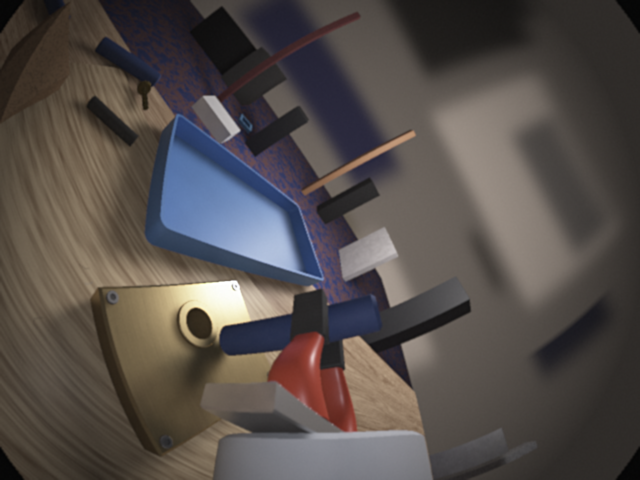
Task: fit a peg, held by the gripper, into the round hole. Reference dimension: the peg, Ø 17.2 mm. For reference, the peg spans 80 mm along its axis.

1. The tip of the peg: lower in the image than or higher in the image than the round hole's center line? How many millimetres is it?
lower, 13.5 mm
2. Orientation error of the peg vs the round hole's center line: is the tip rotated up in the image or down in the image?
up
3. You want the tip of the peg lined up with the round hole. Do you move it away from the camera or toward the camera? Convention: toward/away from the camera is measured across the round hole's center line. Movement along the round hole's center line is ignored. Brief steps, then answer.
Tip at (226, 340), round hole at (199, 323)
Gap along the axis ≈ 2.4 mm
Pushed straight in, it lands at (223, 341)
Its miss has a component of 15.5 px away from the camera
Scale that way ≈ 1.37 px/mm
Offset = 15.5 / 1.37 = 11.3 mm
=> toward
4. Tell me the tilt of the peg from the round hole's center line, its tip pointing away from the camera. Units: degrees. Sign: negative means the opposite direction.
-9
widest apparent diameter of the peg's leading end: 25 px
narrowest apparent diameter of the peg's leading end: 15 px
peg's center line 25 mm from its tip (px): (266, 335)
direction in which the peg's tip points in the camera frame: [-0.95, 0.28, 0.16]
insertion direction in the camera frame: [-0.85, 0.44, 0.27]
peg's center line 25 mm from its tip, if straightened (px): (260, 329)
